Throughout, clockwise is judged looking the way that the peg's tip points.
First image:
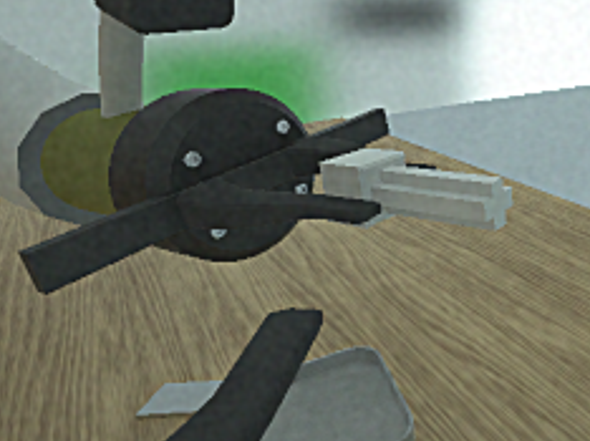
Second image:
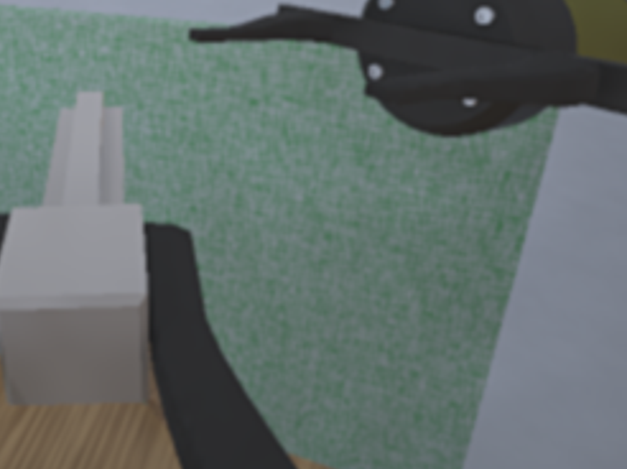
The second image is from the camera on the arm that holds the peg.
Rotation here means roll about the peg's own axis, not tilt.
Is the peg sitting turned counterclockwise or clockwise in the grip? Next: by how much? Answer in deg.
7° counterclockwise
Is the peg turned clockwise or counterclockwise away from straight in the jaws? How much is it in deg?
7° counterclockwise
